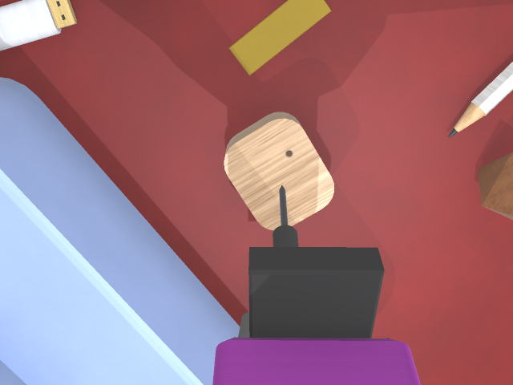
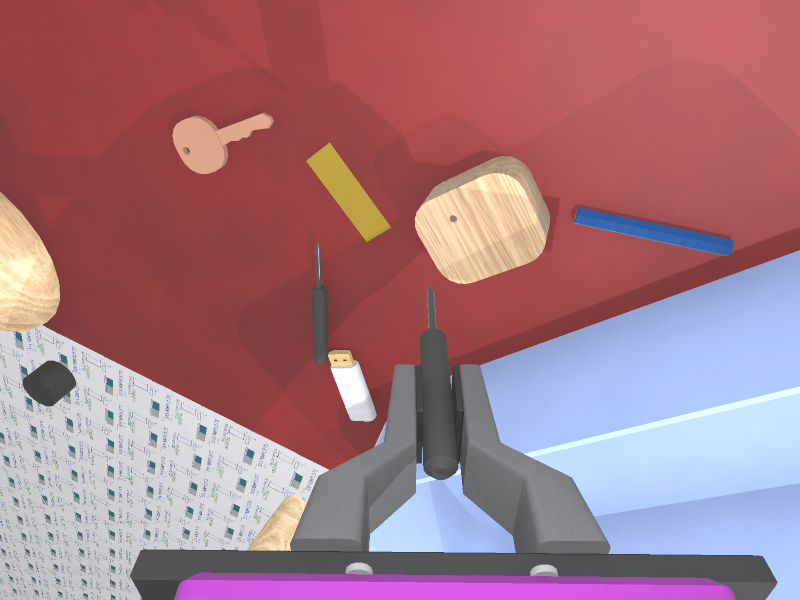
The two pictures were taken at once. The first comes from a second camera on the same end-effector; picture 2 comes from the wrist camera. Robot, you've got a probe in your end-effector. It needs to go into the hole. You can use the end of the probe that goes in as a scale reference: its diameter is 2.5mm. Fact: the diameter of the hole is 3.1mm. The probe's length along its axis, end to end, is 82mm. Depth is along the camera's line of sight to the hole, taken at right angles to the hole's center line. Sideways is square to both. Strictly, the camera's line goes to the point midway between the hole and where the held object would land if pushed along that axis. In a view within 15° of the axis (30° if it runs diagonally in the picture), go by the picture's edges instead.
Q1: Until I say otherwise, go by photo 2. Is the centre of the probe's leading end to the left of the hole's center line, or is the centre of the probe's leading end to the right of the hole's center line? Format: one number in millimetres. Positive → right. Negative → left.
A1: +4.6
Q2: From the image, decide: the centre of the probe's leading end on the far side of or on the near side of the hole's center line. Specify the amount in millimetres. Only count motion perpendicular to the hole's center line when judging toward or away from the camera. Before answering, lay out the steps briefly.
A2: Photo 2: tip at [430, 286], hole at [452, 219]
Photo 1: tip at [281, 185], hole at [289, 153]
Let g be the gap along the axis, d the offset away from photo 2's camera, and s the offset to the right in photo 2
s ≈ 4.6 mm
In photo 2 it looks 24.9 mm out along the axis: 0.46 g + 0.89 d - 0.02 s = 24.9
In photo 1 it looks 10.7 mm out along the axis: 0.24 g - 0.65 d + 0.72 s = 10.7
Solving: g = 44.5 mm, d = 5.1 mm
Answer: far side, 5.1 mm
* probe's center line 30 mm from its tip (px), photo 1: [285, 233]
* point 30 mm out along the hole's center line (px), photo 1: [294, 169]
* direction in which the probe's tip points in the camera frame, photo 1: [0.01, -0.57, 0.82]
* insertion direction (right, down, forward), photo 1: [-0.01, -0.31, 0.95]
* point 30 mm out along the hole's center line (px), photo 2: [434, 251]
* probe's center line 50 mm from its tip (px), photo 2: [435, 381]
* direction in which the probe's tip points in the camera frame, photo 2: [0.01, -0.57, 0.82]
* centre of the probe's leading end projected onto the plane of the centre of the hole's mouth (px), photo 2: [457, 233]
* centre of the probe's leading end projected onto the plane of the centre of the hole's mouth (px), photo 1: [275, 158]
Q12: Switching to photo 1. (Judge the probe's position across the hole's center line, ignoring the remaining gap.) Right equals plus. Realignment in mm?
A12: 6.3 mm
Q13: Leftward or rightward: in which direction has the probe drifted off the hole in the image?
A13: Leftward
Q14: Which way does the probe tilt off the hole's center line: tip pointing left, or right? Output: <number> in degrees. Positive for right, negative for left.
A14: +1
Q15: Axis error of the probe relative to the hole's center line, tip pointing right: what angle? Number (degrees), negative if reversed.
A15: +1
